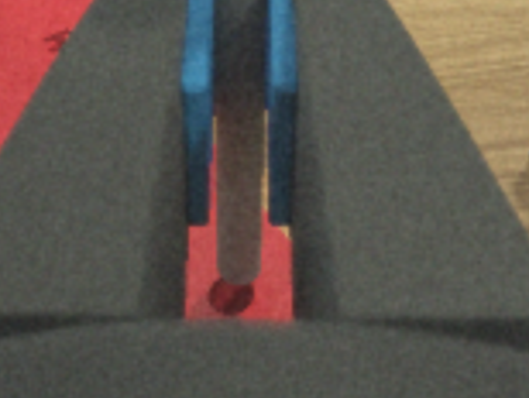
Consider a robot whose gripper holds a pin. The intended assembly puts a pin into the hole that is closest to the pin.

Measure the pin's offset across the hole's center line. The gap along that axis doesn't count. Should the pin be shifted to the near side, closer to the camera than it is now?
Yes
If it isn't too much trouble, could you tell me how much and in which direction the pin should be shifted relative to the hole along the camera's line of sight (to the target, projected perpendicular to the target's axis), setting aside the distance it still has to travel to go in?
1.7 mm toward the camera
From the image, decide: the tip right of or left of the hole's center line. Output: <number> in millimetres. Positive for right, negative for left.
1.5
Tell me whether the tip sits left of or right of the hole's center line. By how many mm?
right, 1.5 mm
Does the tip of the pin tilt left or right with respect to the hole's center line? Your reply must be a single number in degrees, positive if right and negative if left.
-7
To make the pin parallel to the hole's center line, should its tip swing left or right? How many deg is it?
right, 7°
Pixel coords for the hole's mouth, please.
(231, 294)
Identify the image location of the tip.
(239, 266)
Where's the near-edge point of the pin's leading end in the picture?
(242, 284)
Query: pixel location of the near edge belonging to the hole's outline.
(235, 314)
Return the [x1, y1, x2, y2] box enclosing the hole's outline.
[208, 274, 254, 315]
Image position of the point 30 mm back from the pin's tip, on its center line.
(239, 67)
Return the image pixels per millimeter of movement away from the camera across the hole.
7.4
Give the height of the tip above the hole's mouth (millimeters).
2.5 mm
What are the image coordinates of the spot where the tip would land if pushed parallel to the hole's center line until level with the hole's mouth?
(241, 279)
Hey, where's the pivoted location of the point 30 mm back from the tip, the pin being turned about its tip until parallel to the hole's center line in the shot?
(203, 69)
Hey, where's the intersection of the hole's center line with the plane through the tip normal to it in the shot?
(228, 280)
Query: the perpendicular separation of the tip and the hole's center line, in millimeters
2.3 mm
